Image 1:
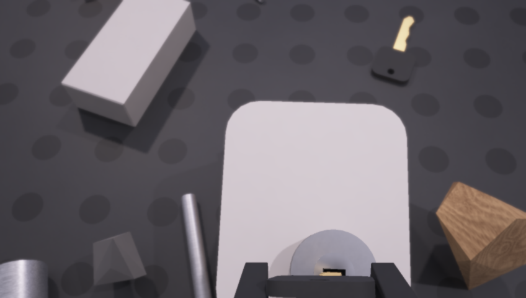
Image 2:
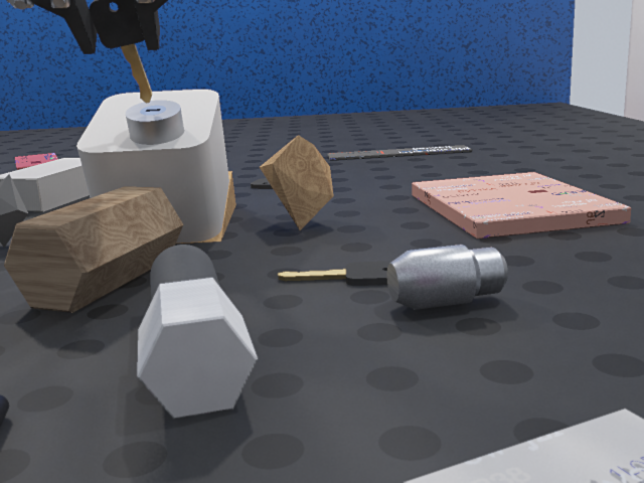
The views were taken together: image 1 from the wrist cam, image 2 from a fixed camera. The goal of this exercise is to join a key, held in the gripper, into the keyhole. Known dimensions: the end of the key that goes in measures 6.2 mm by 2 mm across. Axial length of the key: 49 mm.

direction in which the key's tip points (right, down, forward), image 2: [0.19, 0.82, 0.54]
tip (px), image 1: x=330, y=276
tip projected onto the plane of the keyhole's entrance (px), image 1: x=329, y=275
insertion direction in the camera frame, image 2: [0.04, 0.84, 0.55]

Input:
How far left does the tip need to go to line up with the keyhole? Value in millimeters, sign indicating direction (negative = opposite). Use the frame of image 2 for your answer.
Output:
-2

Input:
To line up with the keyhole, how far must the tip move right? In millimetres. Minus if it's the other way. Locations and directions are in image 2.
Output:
+2
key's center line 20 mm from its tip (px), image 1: x=326, y=280
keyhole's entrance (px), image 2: x=153, y=110
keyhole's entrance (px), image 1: x=334, y=273
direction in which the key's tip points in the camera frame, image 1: [0.19, 0.21, 0.96]
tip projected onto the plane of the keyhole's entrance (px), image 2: x=149, y=110
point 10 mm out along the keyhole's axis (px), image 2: x=149, y=89
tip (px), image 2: x=148, y=102
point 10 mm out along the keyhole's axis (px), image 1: x=338, y=275

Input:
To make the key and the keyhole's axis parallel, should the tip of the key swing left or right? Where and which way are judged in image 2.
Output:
left

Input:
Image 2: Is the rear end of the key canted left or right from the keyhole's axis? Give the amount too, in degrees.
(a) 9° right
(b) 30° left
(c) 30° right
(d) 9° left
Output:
d

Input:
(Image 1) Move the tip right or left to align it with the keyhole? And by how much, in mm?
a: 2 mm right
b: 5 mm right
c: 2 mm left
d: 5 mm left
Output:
a

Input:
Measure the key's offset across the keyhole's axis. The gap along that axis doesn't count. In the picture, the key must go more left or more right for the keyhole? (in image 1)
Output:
More right

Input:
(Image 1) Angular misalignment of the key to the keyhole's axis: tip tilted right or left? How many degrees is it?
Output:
9° right

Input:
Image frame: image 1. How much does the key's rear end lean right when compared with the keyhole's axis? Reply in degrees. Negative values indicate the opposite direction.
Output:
-9
